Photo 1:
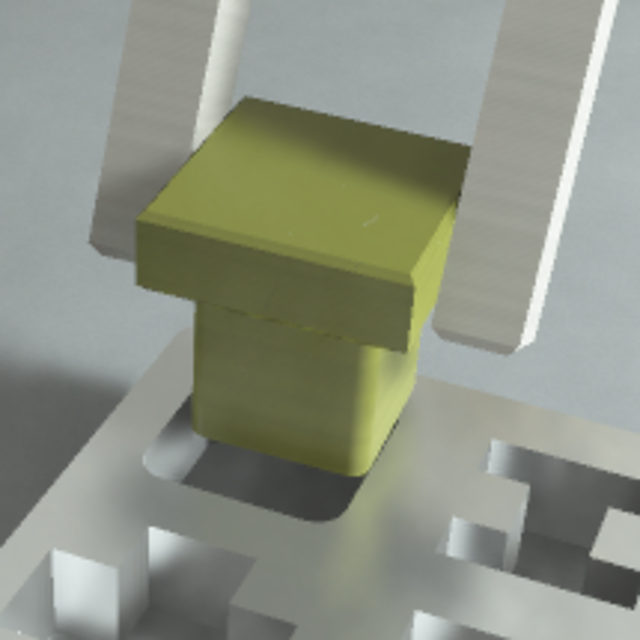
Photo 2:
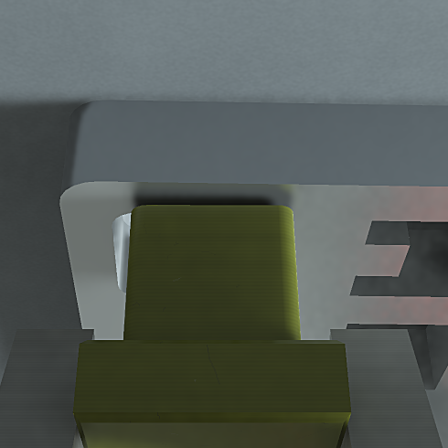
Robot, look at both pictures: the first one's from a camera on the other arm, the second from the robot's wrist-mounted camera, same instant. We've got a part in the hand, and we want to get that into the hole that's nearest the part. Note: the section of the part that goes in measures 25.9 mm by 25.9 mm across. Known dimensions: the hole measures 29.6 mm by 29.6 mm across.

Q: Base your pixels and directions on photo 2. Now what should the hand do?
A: Shift the part 2 mm left and 7 mm to the far side. Then push it straight in.

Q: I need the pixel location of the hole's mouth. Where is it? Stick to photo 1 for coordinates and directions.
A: (273, 438)

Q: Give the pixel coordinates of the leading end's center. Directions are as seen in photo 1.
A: (305, 404)

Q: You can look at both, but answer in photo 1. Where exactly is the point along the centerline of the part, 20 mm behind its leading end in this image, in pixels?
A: (314, 284)

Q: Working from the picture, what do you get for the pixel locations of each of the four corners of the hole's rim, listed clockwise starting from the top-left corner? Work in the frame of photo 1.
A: (218, 357), (406, 408), (334, 529), (131, 469)

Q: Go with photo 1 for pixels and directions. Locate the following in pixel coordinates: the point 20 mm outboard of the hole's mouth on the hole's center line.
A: (280, 318)

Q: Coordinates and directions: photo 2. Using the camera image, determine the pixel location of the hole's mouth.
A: (199, 258)

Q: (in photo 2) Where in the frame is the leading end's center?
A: (212, 246)

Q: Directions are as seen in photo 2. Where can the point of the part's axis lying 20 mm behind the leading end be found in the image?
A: (212, 359)

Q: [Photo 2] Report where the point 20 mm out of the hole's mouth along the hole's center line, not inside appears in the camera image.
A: (198, 367)

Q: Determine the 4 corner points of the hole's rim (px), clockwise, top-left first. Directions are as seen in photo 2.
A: (110, 212), (291, 215), (277, 298), (119, 296)

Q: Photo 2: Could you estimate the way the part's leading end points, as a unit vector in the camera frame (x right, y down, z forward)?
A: [0.00, -0.78, 0.63]

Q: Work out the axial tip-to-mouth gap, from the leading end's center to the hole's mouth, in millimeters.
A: 2

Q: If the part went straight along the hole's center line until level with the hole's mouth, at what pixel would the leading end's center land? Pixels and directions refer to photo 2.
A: (212, 237)

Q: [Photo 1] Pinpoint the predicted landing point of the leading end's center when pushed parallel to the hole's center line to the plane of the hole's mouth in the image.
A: (304, 414)
